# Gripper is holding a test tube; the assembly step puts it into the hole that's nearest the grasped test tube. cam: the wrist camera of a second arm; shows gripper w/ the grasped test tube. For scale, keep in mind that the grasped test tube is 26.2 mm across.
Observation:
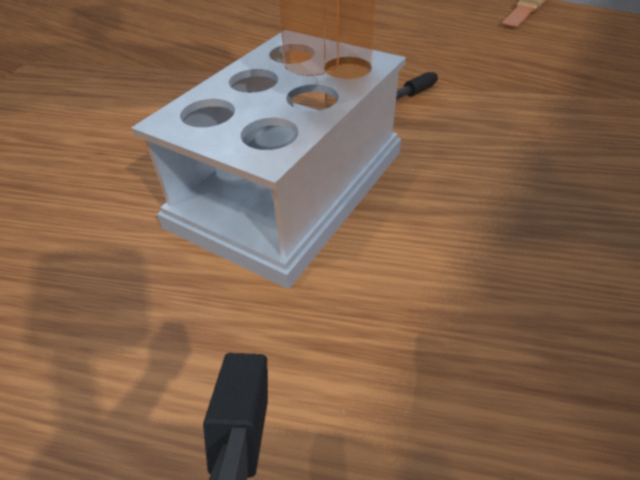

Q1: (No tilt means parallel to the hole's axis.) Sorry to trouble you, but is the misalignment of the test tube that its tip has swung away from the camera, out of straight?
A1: No

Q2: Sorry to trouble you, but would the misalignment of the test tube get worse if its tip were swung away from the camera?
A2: No
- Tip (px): (311, 65)
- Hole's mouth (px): (312, 97)
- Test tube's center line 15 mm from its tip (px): (310, 33)
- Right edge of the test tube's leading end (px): (335, 64)
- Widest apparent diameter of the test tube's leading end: 49 px
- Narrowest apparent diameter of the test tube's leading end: 20 px
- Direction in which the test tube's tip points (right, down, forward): [0.02, 0.73, 0.69]
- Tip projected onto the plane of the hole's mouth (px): (312, 97)
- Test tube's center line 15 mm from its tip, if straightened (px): (309, 33)
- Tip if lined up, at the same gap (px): (311, 65)
